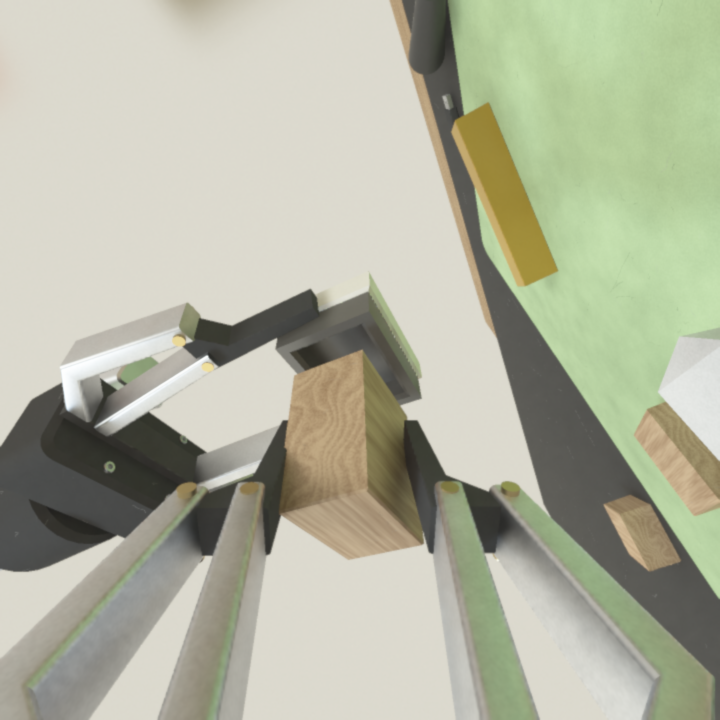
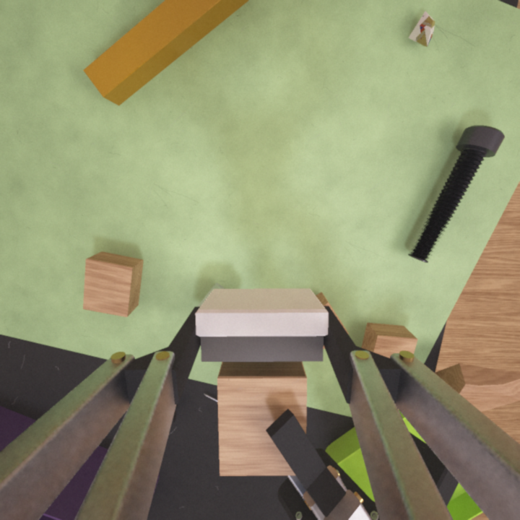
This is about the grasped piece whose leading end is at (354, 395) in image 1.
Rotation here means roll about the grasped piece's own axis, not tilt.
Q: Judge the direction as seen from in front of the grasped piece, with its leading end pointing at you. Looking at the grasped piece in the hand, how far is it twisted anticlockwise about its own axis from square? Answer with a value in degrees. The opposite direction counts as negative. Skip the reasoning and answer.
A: -27.4
